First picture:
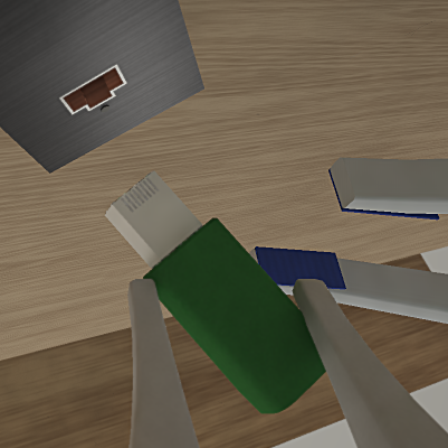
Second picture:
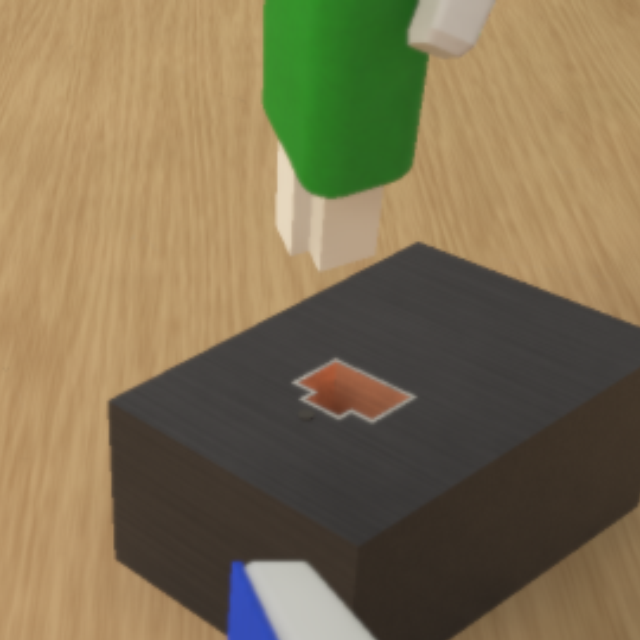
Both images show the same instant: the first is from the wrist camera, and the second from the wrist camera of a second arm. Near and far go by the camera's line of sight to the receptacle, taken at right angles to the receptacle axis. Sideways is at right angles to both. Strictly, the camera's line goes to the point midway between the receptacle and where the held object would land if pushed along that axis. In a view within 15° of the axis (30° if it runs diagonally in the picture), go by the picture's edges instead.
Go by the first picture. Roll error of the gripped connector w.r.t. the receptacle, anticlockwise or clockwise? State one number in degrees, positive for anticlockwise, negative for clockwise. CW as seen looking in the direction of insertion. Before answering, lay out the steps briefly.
Across its tip, its midline runs from [107, 209] to [148, 175]
Matched to the receptacle, that would run from [106, 211] to [150, 172]
So it's rolled about 26° clockwise
Answer: -26
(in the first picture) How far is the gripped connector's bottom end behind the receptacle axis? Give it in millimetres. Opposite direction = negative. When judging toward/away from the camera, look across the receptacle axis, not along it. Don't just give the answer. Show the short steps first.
The first picture: tip at [128, 192], receptacle at [93, 90]
The second picture: tip at [328, 228], receptacle at [353, 389]
Let g be the gap along the axis, d the offset away from the first picture's camera, and s the offset to the right in the first picture
s ≈ -2.1 mm
In the first picture it looks 21.2 mm out along the axis: 0.85 g + 0.53 d = 21.2
In the second picture it looks 18.3 mm out along the axis: 0.85 g - 0.38 d - 0.37 s = 18.3
Solving: g = 22.4 mm, d = 4.0 mm
Answer: 4.0
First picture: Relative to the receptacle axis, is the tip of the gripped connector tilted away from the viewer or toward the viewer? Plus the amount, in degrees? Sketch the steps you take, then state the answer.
If it were straight, the gripped connector would be seen about 67° from end-on
It's seen about 84° from end-on
Its rear end leans 84 - 67 = 17° away from the viewer, so its tip points toward the viewer
Answer: toward, 17 degrees
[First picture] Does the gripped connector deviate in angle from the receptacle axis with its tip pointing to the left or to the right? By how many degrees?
left, 17 degrees
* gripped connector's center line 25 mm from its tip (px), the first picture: [210, 285]
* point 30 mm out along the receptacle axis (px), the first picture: [149, 212]
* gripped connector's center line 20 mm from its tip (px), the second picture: [338, 97]
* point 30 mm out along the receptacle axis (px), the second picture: [372, 162]
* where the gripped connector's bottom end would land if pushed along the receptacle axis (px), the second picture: [317, 394]
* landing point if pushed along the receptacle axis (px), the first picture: [88, 104]
